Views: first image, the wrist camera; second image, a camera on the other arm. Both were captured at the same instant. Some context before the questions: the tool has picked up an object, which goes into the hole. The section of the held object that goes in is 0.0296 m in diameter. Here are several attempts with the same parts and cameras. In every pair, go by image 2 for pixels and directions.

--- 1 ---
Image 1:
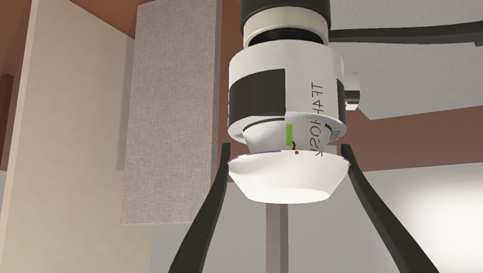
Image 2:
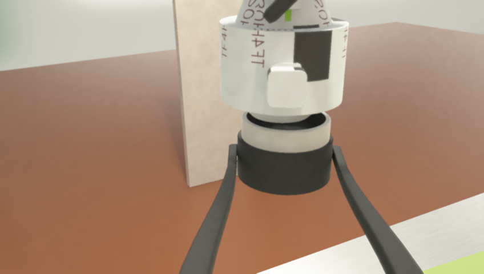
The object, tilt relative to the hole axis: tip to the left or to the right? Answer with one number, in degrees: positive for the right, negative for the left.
0.1

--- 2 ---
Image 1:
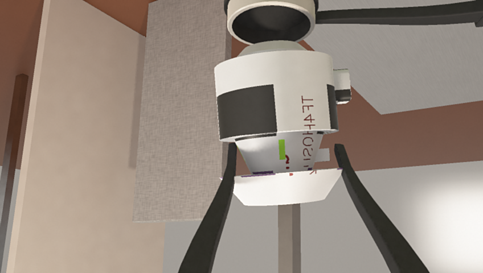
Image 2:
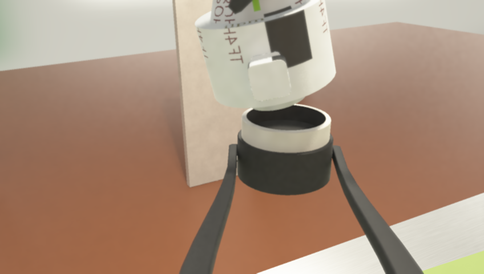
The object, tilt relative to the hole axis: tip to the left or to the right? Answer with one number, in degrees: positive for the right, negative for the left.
13.2

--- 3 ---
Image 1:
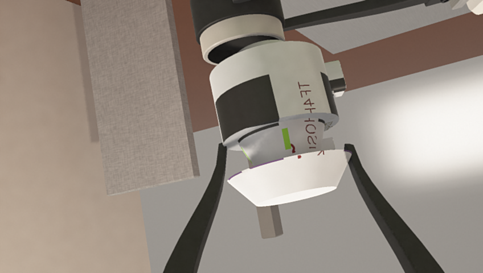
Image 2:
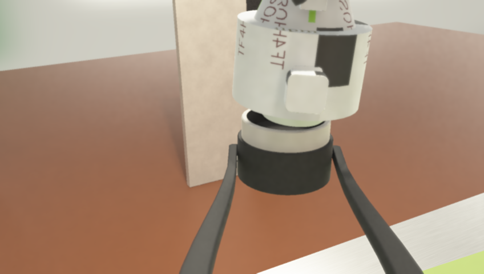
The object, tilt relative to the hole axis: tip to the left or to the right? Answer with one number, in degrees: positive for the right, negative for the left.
-3.8

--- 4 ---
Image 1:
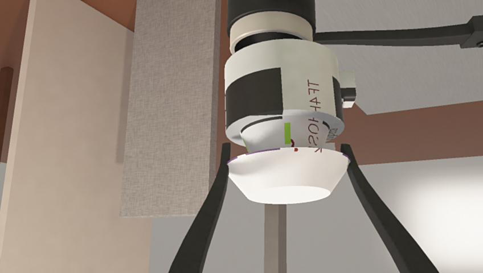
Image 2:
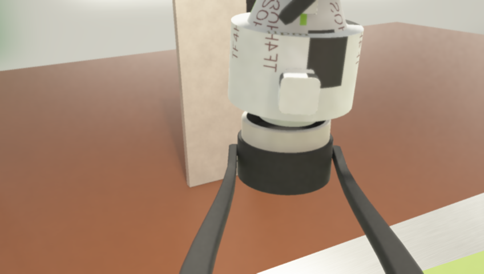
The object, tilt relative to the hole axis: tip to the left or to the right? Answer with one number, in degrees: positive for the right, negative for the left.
-2.6
